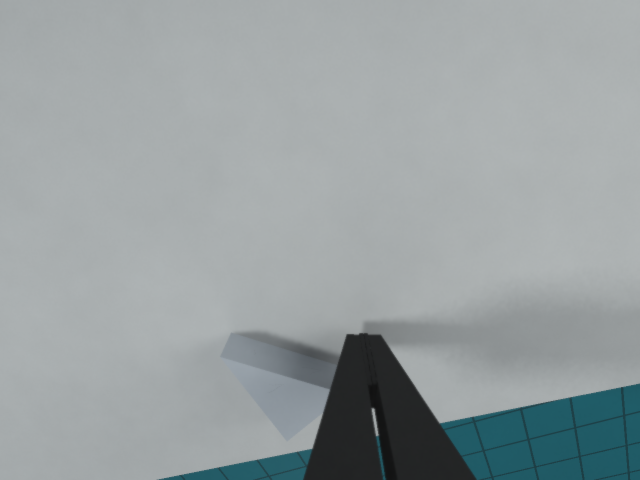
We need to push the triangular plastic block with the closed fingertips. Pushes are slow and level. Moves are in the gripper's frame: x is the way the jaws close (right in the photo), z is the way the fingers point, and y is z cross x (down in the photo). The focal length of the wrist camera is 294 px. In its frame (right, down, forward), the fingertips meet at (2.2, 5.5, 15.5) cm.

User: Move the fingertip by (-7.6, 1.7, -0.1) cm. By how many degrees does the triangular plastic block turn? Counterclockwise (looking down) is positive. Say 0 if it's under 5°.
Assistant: 28
